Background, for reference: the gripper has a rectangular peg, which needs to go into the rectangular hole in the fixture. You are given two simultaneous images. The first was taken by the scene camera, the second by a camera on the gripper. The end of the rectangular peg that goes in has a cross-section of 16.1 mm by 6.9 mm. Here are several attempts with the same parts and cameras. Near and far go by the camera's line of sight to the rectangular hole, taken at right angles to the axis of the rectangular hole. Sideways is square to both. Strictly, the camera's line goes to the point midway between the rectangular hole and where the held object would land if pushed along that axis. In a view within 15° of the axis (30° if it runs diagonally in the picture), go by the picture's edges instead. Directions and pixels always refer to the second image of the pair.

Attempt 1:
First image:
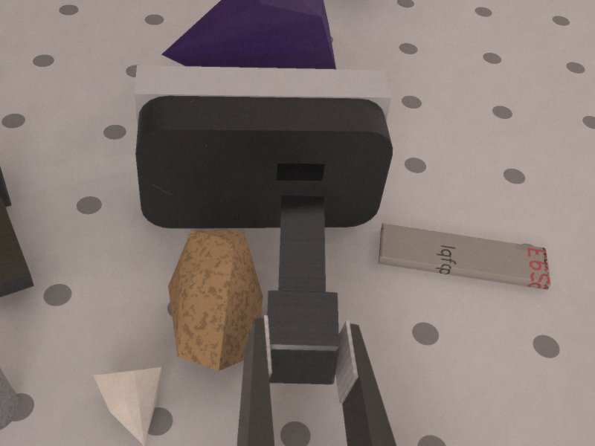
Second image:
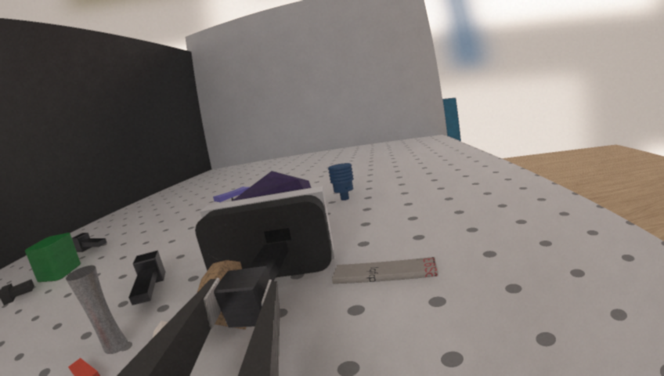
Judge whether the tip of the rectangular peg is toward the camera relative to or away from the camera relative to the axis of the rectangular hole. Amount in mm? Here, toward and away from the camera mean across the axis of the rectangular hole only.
3.3 mm away
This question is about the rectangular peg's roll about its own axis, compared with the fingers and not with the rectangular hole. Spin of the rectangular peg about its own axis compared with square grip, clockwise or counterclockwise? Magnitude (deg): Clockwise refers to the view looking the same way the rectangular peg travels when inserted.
11.8° counterclockwise
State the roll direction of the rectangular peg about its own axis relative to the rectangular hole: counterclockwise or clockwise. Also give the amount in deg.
3.1° counterclockwise
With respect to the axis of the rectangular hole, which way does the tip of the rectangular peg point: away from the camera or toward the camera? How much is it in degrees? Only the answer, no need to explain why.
2.9° toward
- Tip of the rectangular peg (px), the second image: (276, 247)
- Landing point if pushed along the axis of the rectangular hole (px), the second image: (278, 240)

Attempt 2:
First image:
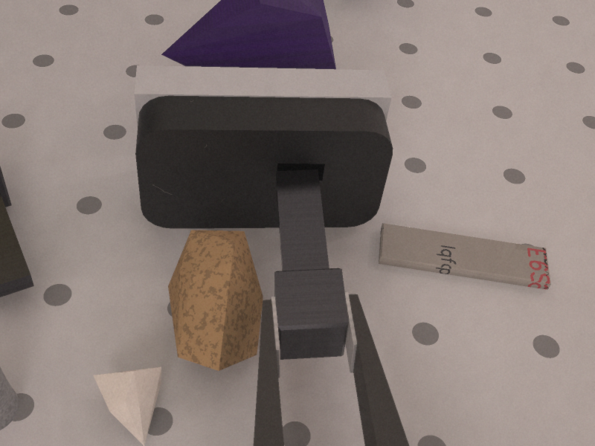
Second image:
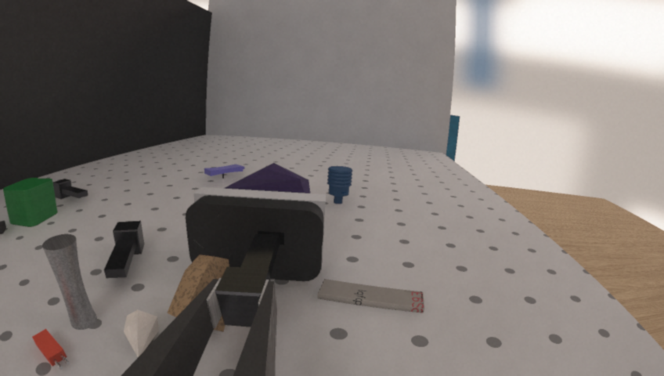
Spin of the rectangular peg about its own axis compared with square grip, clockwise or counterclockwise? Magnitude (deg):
0.1° counterclockwise
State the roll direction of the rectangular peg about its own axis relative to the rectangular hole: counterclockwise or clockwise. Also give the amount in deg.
4.2° counterclockwise
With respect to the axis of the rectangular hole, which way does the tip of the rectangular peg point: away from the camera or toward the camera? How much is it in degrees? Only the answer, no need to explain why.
4.5° toward
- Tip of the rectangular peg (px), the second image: (267, 238)
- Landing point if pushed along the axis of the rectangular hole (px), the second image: (268, 237)
